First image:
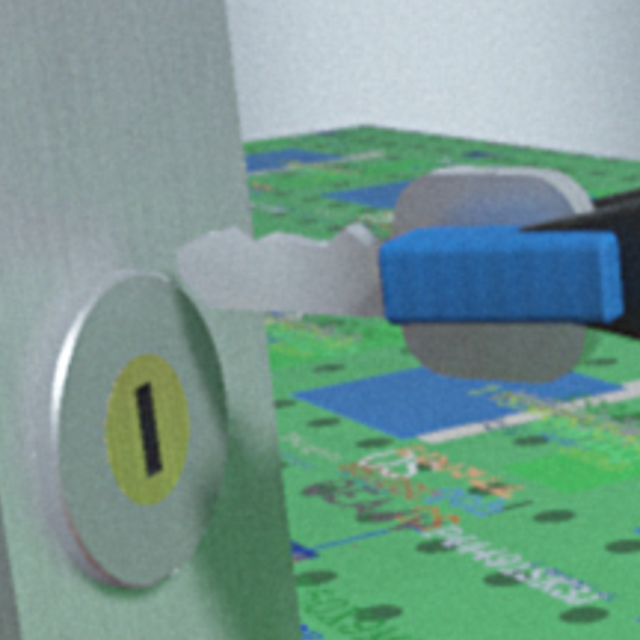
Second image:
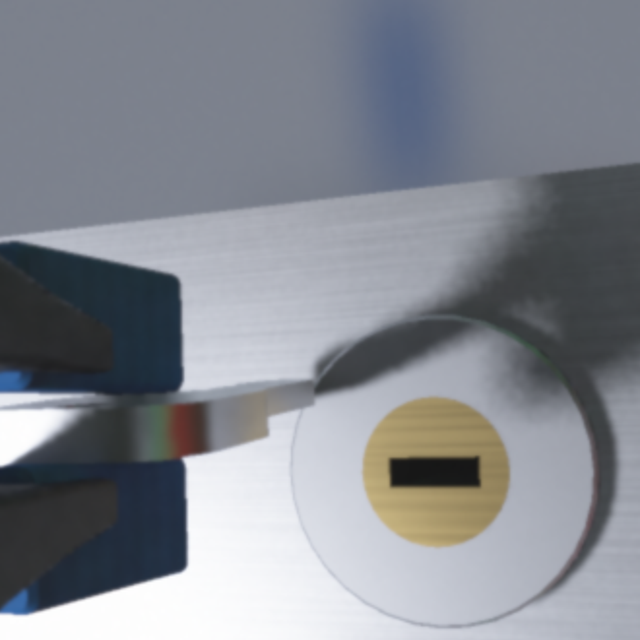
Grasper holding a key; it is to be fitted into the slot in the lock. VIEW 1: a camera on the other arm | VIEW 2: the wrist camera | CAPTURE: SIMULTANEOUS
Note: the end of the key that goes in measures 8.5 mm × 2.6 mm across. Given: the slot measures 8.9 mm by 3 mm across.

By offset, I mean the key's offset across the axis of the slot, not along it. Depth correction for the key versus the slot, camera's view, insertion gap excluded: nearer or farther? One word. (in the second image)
nearer
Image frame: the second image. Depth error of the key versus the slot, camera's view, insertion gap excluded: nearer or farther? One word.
farther
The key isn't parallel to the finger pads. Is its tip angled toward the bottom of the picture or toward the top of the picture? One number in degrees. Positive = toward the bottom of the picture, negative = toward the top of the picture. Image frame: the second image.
-5
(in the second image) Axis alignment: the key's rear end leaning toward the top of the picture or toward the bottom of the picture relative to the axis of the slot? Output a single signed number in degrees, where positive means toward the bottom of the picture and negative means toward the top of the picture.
4
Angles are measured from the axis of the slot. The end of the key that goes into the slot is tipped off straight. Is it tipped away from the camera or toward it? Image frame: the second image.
away
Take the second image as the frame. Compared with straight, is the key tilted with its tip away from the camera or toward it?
It's tilted with its tip away from the camera.
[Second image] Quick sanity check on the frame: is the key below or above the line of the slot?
Above
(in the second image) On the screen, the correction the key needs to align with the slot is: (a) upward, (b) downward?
(b) downward
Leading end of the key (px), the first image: (185, 260)
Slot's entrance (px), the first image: (148, 429)
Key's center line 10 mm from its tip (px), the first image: (274, 264)
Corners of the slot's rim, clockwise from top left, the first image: (133, 388), (150, 380), (162, 470), (146, 479)
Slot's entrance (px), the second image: (434, 472)
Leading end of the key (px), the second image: (283, 392)
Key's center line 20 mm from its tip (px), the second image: (200, 408)
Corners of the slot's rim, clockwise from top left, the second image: (388, 457), (479, 456), (480, 487), (390, 487)
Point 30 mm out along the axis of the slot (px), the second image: (323, 501)
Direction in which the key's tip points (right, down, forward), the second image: [0.39, -0.08, 0.92]
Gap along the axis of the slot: 0.0014 m
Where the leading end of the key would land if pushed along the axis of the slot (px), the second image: (289, 392)
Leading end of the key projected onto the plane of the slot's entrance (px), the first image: (173, 260)
